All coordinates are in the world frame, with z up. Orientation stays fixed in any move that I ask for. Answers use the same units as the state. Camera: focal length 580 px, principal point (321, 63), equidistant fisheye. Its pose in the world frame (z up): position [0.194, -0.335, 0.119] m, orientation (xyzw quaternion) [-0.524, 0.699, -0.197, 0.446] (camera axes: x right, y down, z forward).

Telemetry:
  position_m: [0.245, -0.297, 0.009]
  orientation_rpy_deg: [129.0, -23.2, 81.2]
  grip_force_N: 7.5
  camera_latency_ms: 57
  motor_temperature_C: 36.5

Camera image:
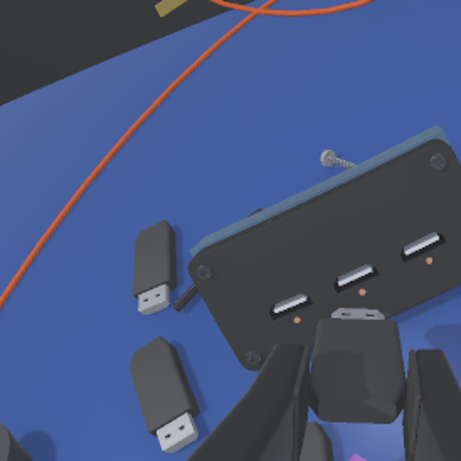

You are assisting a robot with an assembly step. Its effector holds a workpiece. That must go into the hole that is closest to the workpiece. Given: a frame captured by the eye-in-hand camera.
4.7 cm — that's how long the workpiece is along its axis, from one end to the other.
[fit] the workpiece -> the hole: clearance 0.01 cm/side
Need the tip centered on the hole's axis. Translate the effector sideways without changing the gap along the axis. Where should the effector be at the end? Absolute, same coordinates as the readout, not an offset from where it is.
[0.247, -0.297, 0.011]
